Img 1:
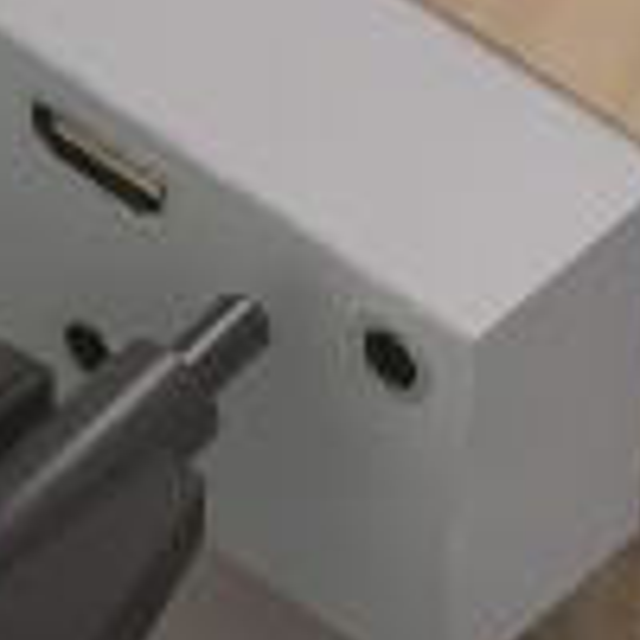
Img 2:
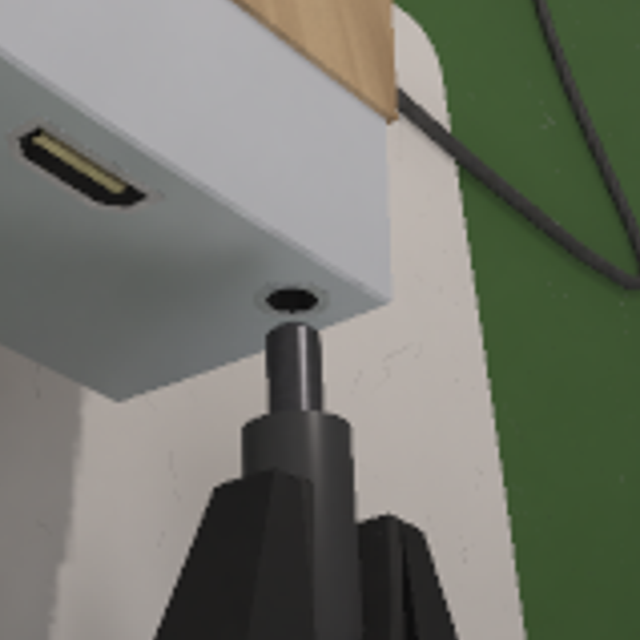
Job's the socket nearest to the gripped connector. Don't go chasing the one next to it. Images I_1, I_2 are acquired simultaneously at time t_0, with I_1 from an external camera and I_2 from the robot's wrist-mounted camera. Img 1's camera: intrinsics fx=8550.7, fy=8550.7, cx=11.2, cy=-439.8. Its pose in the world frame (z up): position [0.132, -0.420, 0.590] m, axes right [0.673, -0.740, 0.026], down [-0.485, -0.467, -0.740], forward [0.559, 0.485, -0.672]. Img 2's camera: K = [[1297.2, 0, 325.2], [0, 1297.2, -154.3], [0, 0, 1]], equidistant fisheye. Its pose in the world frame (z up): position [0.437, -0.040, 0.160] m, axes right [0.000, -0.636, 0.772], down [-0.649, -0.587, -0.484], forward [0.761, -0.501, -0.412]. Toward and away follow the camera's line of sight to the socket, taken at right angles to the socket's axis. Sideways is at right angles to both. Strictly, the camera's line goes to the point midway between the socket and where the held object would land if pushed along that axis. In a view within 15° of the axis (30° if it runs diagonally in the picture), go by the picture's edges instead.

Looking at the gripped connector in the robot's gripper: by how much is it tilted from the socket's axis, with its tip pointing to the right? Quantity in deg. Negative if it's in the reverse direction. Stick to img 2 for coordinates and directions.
-3
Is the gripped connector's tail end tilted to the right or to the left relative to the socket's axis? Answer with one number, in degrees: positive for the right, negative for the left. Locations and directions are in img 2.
3
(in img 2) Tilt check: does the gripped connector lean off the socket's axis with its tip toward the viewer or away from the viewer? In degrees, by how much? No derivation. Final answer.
toward, 3°
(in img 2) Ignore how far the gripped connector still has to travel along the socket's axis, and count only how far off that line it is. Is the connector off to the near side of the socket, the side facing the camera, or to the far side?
near
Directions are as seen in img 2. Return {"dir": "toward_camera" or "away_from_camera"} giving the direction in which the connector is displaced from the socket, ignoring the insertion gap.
{"dir": "toward_camera"}
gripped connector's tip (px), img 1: (250, 315)
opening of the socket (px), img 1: (390, 359)
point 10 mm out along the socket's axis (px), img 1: (309, 426)
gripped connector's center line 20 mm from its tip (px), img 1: (97, 459)
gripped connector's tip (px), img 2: (293, 329)
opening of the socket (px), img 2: (291, 300)
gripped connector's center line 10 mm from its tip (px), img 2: (296, 420)
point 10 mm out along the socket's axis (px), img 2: (290, 380)
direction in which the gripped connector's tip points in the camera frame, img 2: [-0.04, -0.69, 0.73]
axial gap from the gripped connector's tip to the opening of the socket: 0.0091 m
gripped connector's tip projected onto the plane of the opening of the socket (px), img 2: (294, 253)
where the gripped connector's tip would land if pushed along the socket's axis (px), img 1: (324, 255)
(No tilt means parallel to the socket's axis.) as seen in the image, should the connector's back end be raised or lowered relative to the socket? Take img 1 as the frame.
it should be raised.
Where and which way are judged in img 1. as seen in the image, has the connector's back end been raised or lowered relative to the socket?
it's been lowered.
